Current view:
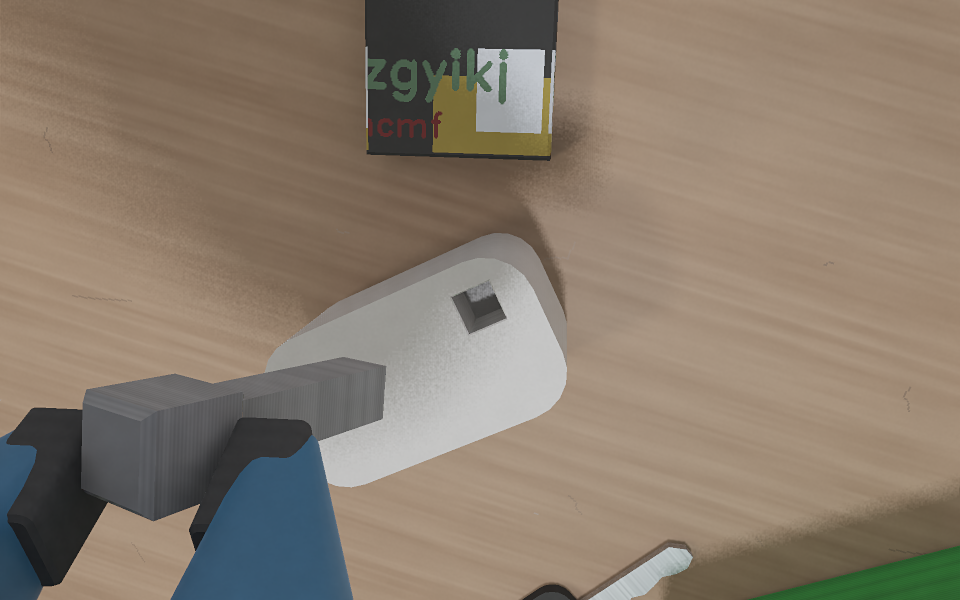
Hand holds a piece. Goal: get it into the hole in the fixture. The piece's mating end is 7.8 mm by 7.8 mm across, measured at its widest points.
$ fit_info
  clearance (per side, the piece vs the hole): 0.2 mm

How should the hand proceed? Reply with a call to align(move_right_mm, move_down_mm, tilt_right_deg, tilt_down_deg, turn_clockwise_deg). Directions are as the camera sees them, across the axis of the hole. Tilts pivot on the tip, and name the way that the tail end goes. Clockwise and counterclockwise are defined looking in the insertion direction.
align(12.4, -2.3, 22, 8, -28)
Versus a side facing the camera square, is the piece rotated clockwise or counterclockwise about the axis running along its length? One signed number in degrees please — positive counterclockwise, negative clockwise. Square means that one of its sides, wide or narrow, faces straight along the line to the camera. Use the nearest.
-23
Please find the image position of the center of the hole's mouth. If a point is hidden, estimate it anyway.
(478, 308)
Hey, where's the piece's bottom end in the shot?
(362, 387)
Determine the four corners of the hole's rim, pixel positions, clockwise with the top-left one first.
(451, 297), (488, 281), (506, 318), (469, 334)
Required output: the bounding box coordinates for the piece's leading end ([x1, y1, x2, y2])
[340, 356, 386, 419]
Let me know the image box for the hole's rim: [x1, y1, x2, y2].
[451, 281, 506, 334]
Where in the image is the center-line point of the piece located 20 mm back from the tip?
(259, 415)
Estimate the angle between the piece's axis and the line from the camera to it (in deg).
40°
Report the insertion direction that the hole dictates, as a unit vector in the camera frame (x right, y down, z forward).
[0.11, -0.23, 0.97]
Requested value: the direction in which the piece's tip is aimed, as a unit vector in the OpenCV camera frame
[0.48, -0.06, 0.87]
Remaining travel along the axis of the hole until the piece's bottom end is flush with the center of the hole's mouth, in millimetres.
39.5 mm
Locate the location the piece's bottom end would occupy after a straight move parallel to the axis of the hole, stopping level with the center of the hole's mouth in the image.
(417, 317)
